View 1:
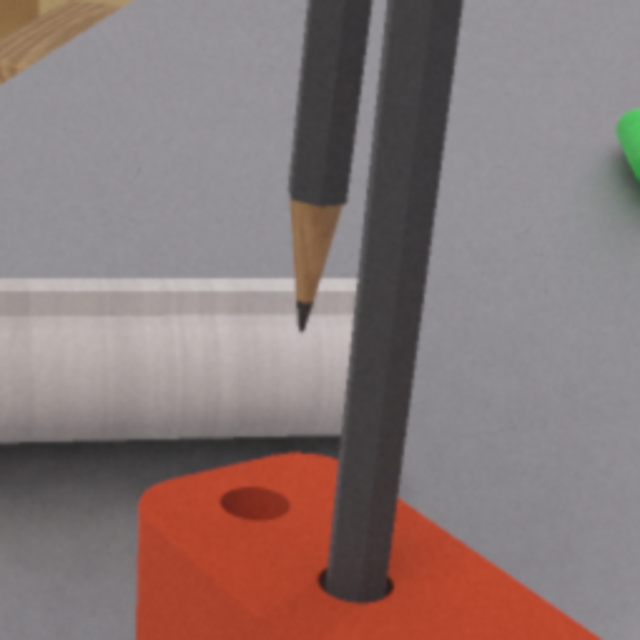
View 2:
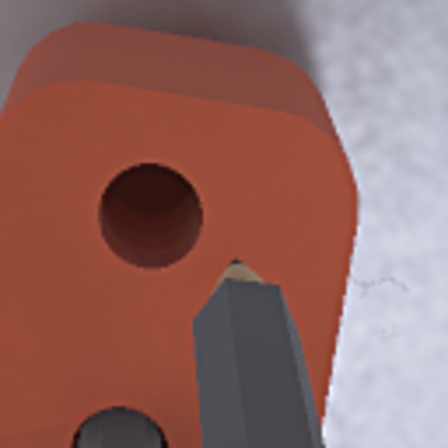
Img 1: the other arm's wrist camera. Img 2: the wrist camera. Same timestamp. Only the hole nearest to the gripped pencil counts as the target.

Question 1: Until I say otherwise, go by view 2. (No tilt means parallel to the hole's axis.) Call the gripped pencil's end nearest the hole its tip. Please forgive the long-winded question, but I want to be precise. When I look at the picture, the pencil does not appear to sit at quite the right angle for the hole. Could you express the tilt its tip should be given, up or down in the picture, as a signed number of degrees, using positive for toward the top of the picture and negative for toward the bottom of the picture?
-2°

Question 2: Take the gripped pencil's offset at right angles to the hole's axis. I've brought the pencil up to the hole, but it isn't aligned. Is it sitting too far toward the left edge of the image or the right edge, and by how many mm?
The right edge, 7.2 mm

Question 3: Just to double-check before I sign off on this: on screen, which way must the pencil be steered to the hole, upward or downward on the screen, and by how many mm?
Downward, 1.0 mm

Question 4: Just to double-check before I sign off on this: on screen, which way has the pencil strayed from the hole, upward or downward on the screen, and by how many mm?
Upward, 1.0 mm
